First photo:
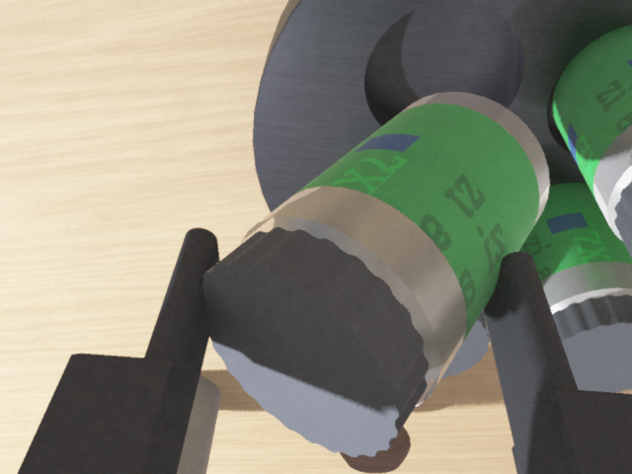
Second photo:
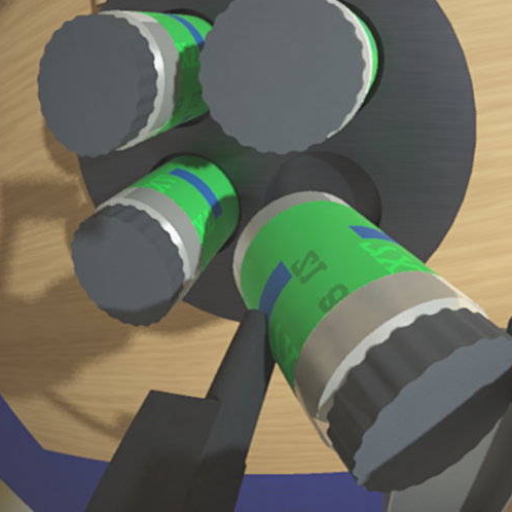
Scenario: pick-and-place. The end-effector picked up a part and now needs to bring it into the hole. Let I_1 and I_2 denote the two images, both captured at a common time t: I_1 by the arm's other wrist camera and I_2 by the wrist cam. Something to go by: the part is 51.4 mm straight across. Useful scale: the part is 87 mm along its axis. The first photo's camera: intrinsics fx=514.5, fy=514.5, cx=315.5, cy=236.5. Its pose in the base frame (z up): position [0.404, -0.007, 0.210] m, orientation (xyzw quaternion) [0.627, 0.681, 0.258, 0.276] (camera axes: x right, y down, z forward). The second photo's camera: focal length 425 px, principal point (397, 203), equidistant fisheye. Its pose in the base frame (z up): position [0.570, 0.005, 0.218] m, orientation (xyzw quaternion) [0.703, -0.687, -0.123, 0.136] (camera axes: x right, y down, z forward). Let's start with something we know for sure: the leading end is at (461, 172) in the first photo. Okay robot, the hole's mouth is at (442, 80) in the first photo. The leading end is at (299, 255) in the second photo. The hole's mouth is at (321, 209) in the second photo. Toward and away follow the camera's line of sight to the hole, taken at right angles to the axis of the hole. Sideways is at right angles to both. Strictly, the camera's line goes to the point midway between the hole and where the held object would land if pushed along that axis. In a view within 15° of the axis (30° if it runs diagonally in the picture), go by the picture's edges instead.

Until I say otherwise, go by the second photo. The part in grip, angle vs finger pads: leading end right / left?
Left

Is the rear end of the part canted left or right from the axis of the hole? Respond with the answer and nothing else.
Right

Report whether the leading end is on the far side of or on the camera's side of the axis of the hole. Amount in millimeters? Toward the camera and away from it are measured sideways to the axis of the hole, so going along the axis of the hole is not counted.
Camera's side, 2.6 mm

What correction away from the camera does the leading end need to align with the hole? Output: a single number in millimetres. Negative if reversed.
2.6
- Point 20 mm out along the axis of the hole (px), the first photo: (449, 108)
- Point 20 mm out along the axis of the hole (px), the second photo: (314, 226)
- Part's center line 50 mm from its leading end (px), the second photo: (366, 335)
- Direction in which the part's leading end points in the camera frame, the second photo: [-0.55, -0.35, 0.76]
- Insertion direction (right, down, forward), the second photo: [-0.01, -0.36, 0.93]
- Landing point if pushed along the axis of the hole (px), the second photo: (321, 204)
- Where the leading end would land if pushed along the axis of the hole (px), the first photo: (440, 87)

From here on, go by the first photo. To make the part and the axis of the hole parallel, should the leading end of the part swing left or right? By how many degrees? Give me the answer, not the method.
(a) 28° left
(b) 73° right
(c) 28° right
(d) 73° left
a

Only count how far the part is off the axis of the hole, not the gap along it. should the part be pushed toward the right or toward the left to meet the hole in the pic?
toward the right

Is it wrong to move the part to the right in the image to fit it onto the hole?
No
